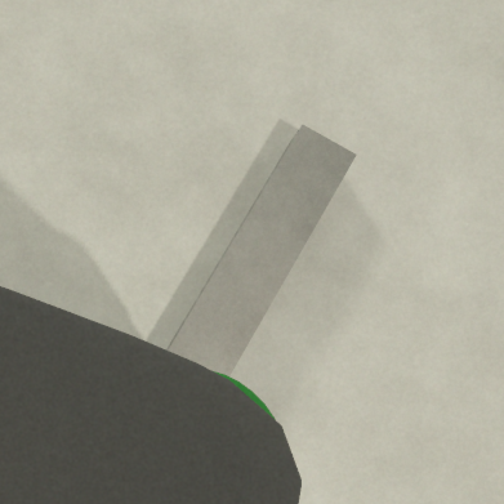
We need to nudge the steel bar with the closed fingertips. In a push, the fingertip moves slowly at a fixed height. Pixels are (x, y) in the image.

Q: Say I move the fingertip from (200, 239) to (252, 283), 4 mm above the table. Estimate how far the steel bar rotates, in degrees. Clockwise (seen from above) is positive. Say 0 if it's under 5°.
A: 0
